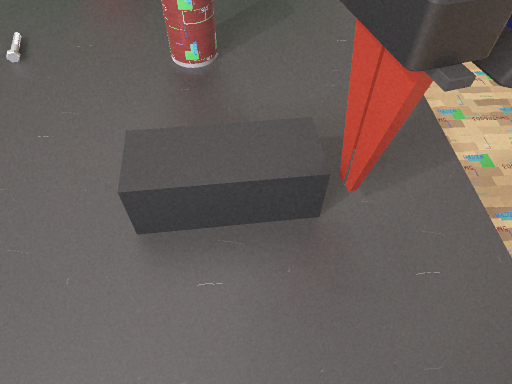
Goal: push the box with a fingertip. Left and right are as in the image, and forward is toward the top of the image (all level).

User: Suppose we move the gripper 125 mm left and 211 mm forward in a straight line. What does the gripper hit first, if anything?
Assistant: The box
